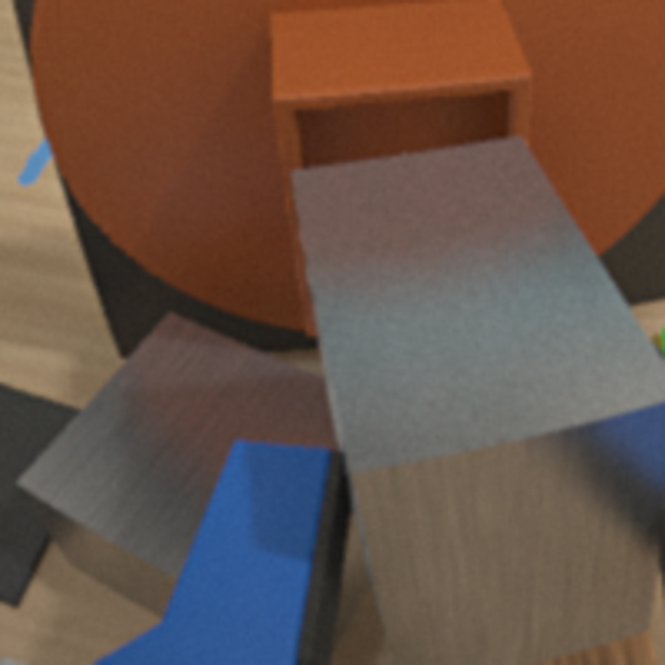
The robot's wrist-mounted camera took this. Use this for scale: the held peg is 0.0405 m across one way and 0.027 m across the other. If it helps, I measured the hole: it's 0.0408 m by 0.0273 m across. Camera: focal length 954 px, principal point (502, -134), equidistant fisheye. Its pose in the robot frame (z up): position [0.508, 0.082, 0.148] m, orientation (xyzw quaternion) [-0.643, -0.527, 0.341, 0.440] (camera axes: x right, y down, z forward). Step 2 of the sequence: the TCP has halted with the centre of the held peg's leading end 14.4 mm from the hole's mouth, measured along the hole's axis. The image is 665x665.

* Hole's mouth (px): (409, 221)
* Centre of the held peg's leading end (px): (419, 288)
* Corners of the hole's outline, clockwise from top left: (296, 113), (511, 94), (503, 305), (323, 325)
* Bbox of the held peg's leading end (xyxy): [291, 136, 524, 413]
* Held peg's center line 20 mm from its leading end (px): (459, 398)
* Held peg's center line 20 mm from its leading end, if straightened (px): (446, 415)
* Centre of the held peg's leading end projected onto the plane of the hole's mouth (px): (403, 212)
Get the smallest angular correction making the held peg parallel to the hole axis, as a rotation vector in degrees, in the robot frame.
[0, 8, -4]
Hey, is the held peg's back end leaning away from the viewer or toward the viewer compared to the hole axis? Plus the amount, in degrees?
7 deg toward
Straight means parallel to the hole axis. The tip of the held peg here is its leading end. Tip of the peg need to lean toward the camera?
Yes
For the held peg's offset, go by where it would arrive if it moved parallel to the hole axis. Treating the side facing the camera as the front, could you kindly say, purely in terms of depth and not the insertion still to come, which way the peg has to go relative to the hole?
Toward the back
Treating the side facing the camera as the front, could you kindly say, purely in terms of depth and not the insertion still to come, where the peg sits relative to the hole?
In front of it
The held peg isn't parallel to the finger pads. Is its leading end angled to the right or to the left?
Left
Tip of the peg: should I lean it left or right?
Right.
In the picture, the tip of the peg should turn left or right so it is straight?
right
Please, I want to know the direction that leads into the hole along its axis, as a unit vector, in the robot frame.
[-1.00, 0.00, 0.00]
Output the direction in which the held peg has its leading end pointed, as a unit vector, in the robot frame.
[-0.99, -0.07, -0.14]
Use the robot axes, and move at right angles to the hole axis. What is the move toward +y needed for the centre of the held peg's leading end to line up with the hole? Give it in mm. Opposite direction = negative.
0.7
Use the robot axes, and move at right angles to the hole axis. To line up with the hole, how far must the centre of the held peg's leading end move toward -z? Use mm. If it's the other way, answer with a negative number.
1.9
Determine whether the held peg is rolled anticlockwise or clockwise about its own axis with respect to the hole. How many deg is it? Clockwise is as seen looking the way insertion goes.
1 deg anticlockwise
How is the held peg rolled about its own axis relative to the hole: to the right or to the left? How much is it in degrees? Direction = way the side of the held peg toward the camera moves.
1 deg left
